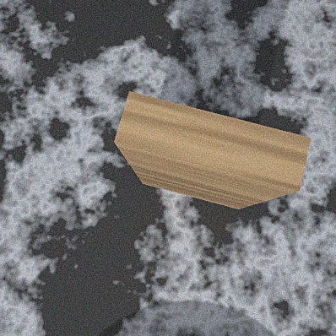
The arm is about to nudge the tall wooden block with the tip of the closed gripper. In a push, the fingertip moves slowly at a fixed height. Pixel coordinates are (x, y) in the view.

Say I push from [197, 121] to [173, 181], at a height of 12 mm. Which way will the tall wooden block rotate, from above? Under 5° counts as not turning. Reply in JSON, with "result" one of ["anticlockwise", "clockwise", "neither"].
{"result": "anticlockwise"}
